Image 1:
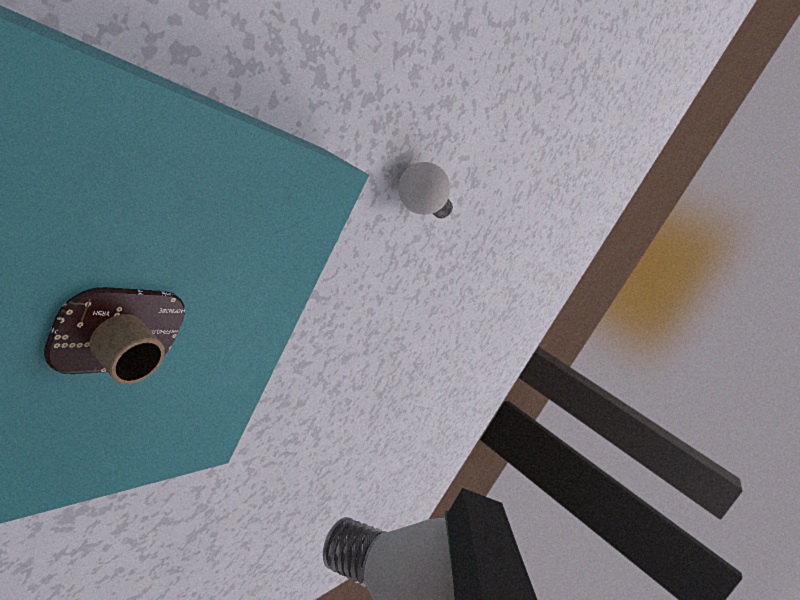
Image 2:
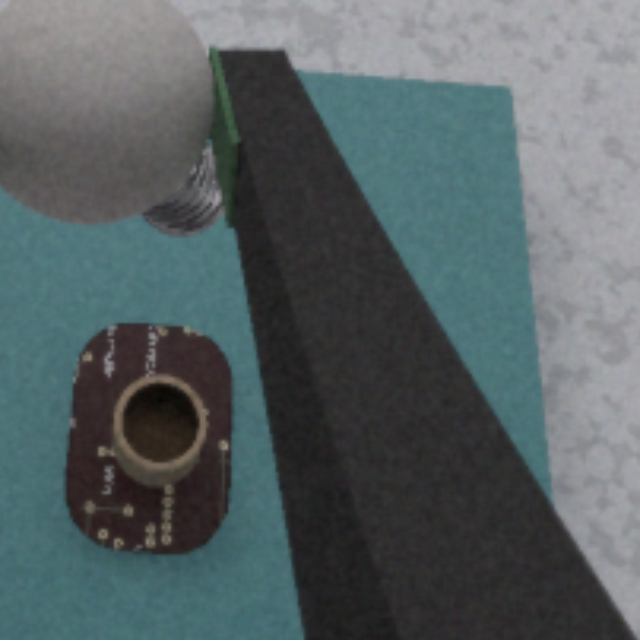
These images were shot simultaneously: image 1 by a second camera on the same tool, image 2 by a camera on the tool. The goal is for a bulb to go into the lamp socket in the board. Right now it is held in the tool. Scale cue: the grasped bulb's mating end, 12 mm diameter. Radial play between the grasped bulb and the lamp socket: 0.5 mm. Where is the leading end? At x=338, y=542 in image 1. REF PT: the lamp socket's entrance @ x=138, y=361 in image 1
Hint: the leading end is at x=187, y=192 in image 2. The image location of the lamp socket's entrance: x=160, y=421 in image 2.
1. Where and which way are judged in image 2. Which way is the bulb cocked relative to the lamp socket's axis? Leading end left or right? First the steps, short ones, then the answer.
Leading end at x=187, y=192
30 mm back along its center line: x=78, y=86
If it were straight, that would be at x=208, y=76
The difference has a component of 128.2 px left
At about 9.83 px/mm, that's 128.2 / 9.83 = 13.0 mm
Its tail end leans asin(13.0 / 30) = 26° that way, so its leading end points right
So: Right
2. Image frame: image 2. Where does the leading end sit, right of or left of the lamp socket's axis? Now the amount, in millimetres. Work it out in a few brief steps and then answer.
Leading end at x=187, y=192, lamp socket at x=160, y=421
Gap along the axis ≈ 75.8 mm
Pushed straight in, it lands at x=157, y=364
Its miss has a component of 2.4 px left
Scale that way ≈ 5.9 px/mm
Offset = 2.4 / 5.9 = 0.4 mm
So: Left, 0.4 mm
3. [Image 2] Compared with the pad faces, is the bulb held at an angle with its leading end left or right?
Right
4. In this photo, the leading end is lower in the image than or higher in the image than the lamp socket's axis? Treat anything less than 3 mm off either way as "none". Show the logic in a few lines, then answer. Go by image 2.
Leading end at x=187, y=192, lamp socket at x=160, y=421
Gap along the axis ≈ 75.8 mm
Pushed straight in, it lands at x=157, y=364
Its miss has a component of 56.9 px up in the image
Scale that way ≈ 6.04 px/mm
Offset = 56.9 / 6.04 = 9.4 mm
So: Higher
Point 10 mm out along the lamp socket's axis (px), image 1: x=156, y=382
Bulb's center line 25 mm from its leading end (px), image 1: x=432, y=583
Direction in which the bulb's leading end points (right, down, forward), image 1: [-0.83, -0.08, 0.55]
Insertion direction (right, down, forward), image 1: [-0.72, -0.51, 0.48]
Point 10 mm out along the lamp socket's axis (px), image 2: x=163, y=407
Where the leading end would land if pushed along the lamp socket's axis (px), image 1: x=169, y=357
